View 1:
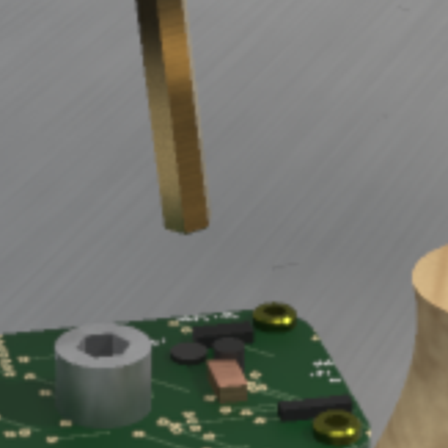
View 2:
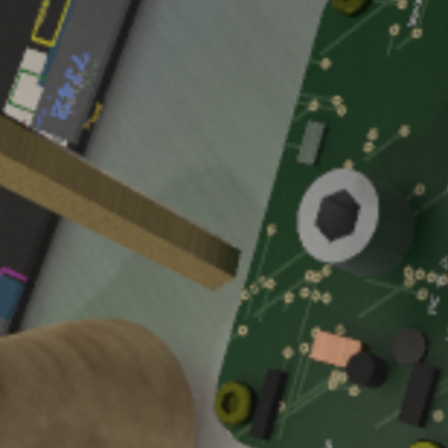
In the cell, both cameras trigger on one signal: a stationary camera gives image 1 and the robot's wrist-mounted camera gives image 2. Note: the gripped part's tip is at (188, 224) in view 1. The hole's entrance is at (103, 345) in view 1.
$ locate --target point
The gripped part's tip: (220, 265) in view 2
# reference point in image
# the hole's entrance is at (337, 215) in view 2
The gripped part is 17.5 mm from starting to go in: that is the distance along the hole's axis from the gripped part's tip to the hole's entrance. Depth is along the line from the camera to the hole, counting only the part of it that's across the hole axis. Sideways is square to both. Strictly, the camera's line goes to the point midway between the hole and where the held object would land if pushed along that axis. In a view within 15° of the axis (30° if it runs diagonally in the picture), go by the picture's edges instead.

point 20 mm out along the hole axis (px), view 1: (101, 210)
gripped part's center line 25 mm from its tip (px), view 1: (167, 50)
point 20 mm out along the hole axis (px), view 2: (242, 171)
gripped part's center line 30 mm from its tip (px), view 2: (33, 164)
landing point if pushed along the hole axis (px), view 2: (306, 294)
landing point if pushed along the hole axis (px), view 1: (188, 341)
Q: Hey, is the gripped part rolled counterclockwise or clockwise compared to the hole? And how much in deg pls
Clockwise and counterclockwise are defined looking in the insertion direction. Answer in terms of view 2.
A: counterclockwise, 11 deg
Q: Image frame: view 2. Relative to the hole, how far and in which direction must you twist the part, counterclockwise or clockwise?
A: Twist it 11° clockwise.
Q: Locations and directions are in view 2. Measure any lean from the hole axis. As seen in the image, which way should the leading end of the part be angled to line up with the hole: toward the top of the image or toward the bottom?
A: top
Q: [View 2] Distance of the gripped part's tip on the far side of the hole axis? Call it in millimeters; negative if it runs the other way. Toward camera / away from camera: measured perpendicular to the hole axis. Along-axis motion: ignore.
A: +0.1
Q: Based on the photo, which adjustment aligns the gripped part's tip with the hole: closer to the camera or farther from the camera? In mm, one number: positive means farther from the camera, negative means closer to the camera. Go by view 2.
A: -0.1
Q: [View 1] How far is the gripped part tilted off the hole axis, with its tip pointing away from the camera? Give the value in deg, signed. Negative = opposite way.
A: +1
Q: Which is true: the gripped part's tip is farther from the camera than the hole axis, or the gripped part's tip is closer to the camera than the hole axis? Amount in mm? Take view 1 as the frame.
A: farther, 0.9 mm
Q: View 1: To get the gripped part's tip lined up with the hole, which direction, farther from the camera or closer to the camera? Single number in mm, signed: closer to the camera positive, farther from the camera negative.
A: +0.9
